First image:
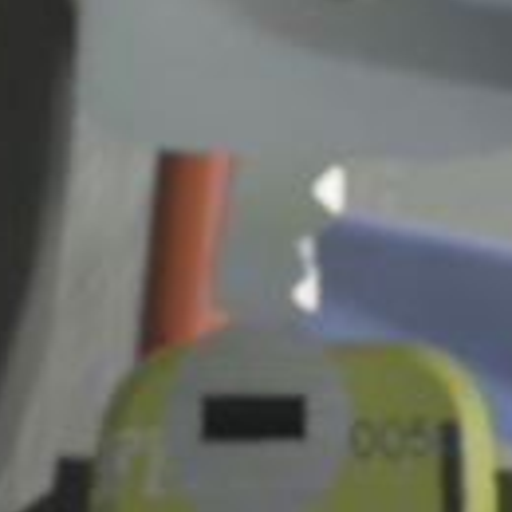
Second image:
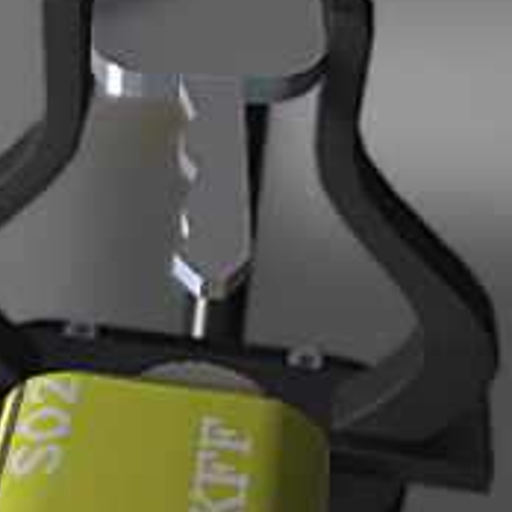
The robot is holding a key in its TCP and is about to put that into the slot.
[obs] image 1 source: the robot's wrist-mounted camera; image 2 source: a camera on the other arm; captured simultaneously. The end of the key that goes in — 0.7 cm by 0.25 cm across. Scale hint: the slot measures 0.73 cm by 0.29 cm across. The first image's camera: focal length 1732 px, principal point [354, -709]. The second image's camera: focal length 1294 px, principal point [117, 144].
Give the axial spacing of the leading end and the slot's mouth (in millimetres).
10.8

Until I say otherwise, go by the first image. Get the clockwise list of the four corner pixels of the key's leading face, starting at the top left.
[240, 282], [272, 284], [271, 325], [239, 324]

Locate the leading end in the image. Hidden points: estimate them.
[255, 304]

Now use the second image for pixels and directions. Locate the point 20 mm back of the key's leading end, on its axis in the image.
[209, 139]

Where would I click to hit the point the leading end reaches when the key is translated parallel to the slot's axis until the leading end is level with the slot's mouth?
[198, 386]

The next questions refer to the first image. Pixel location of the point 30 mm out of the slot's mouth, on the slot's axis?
[238, 253]

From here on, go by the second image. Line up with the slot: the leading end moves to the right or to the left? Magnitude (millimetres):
0.5 mm right

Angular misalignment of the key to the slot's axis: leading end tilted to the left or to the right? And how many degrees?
7.1° right

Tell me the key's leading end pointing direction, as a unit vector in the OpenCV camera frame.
[-0.04, 0.66, -0.75]

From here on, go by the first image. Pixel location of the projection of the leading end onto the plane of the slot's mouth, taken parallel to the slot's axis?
[260, 359]

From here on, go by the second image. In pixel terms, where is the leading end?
[212, 289]

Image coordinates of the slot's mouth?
[200, 413]

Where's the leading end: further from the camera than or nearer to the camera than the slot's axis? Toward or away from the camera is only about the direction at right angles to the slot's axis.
Nearer

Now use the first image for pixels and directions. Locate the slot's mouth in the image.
[253, 418]

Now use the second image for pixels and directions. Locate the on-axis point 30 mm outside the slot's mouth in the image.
[234, 174]

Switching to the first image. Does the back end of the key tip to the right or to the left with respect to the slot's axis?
Right

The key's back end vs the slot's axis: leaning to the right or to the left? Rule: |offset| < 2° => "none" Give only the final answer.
Right
